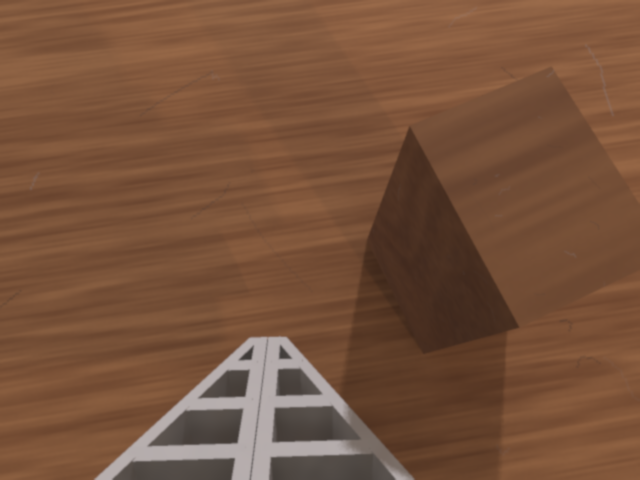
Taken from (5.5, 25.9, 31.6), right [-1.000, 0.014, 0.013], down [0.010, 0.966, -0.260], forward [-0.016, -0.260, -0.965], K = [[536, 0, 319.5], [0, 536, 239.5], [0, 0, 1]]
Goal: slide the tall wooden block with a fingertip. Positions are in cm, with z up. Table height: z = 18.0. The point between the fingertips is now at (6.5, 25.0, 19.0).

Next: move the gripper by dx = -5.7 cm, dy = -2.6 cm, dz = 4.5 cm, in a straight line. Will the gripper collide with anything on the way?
Yes.

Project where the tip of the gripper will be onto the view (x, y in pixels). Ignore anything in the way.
(596, 156)

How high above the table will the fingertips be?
5.5 cm

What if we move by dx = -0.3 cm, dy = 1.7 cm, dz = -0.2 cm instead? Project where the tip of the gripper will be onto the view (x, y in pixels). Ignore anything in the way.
(283, 422)

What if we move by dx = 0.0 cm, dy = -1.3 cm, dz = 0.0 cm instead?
(269, 287)

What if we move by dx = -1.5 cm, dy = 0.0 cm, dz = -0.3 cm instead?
(332, 344)

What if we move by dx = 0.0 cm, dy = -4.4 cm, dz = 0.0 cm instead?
(270, 166)
